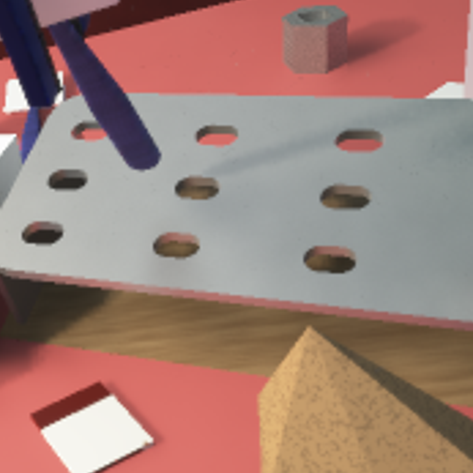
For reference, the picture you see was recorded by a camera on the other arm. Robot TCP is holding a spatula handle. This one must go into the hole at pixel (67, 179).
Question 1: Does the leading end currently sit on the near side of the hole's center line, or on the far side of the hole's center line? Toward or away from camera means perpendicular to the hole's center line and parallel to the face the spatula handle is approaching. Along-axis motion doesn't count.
Near side
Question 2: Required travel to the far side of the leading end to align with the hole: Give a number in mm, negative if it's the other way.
22
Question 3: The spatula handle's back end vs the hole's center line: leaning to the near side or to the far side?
Near side
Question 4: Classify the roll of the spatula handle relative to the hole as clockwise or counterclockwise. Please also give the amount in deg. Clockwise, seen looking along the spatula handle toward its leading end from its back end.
Can't tell exactly from this view: probably between 1.0° counterclockwise and 31.0° counterclockwise. I'd look again from closer, or from another side.
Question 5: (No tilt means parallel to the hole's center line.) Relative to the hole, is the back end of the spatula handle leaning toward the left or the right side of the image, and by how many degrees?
Toward the left side, 9.6 degrees
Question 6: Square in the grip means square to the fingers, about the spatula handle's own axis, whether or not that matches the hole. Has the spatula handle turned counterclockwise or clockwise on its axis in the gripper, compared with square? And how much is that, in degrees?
Can't tell exactly from this view: probably between 9.0° clockwise and 22.0° counterclockwise. I'd look again from closer, or from another side.
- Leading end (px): [147, 164]
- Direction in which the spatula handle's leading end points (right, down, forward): [0.35, 0.30, 0.89]
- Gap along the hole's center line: 15 mm
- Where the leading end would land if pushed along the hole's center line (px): [157, 199]
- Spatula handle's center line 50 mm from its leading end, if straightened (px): [106, 20]
